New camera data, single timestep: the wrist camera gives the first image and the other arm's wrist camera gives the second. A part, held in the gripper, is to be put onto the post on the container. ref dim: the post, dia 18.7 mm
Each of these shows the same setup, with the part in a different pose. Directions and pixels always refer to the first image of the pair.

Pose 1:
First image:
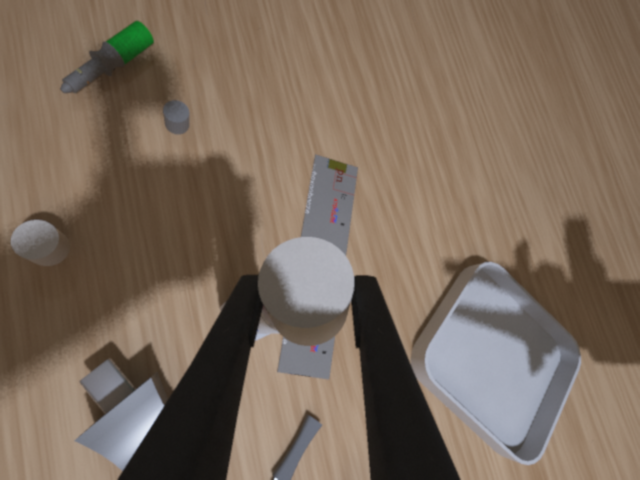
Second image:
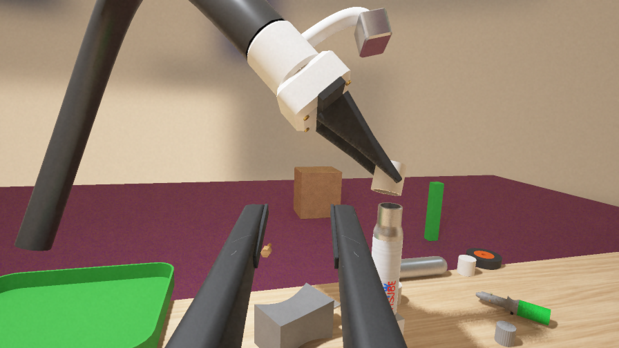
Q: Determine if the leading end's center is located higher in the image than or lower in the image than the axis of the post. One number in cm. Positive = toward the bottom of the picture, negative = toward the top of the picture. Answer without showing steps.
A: +0.32

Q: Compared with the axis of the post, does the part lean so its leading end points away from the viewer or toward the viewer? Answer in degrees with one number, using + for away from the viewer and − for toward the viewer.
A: +14

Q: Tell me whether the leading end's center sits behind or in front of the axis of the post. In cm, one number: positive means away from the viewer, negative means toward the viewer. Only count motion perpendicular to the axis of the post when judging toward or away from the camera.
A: -0.32

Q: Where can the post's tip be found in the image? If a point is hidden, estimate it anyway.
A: [306, 296]

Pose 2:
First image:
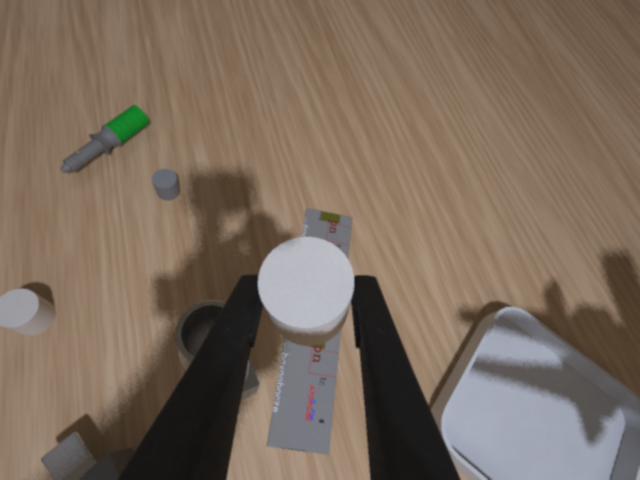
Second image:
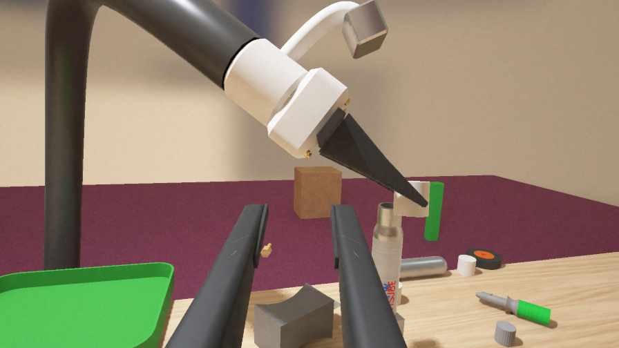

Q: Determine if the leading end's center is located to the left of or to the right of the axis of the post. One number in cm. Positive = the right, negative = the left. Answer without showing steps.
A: +2.81

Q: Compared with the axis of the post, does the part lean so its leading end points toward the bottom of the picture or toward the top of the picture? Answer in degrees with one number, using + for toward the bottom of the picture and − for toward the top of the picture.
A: 0

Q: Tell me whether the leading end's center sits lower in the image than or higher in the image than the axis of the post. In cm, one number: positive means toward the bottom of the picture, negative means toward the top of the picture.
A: -0.81

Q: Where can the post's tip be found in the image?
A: [209, 331]

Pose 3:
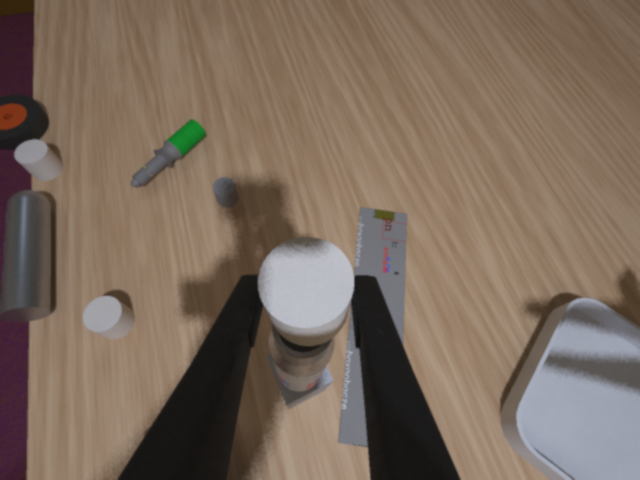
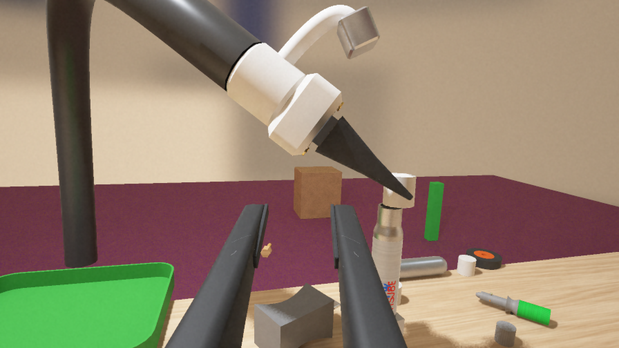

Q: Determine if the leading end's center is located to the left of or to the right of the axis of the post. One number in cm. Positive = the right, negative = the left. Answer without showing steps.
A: +0.15

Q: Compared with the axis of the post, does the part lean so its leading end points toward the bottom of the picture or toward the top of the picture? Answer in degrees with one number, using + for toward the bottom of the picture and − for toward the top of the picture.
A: 0

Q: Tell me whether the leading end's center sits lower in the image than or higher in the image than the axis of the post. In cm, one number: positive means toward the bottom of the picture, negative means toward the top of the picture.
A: -0.55

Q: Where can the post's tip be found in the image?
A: [303, 325]

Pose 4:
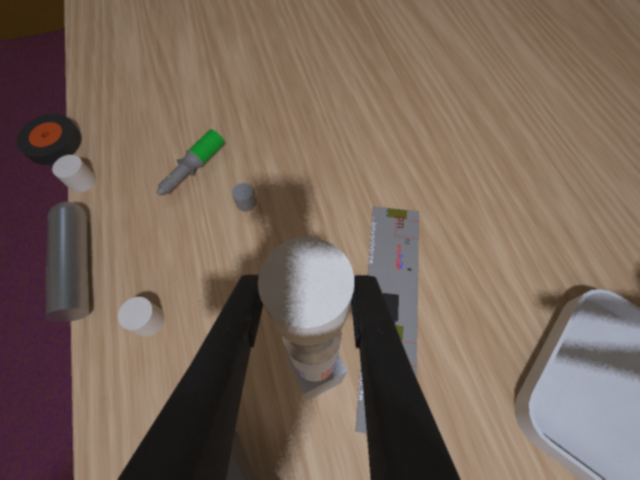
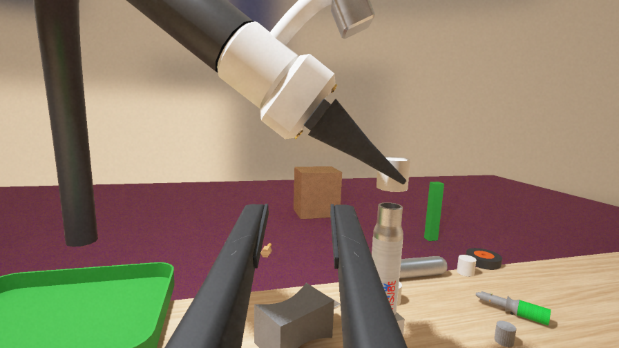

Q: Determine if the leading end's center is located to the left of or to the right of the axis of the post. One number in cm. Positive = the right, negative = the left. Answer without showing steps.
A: 0.00

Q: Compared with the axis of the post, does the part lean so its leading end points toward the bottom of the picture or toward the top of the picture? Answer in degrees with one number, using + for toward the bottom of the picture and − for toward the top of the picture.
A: 0

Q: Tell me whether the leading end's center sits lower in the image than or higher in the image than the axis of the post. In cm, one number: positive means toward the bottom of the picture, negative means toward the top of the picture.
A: 0.00

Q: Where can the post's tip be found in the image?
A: [310, 317]

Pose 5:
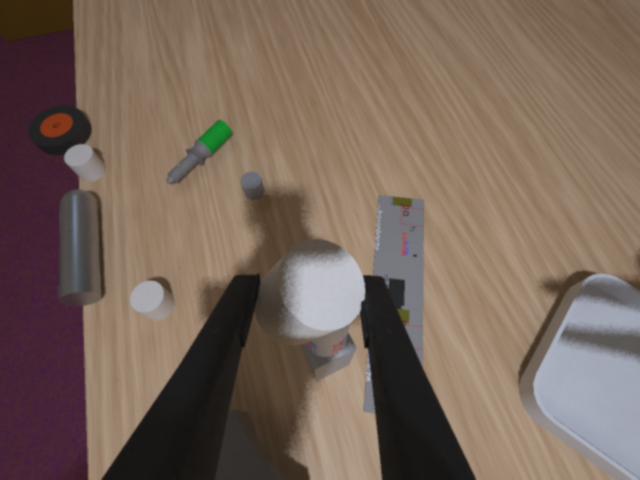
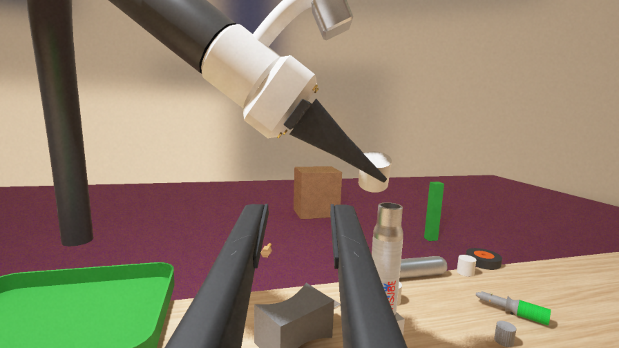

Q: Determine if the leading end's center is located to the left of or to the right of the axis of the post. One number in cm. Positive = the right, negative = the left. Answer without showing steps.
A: -1.20

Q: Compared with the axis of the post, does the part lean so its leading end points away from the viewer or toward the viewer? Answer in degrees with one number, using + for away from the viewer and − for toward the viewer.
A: +4

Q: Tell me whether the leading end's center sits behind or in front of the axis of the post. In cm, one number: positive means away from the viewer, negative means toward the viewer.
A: -1.18

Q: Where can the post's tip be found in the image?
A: [327, 281]
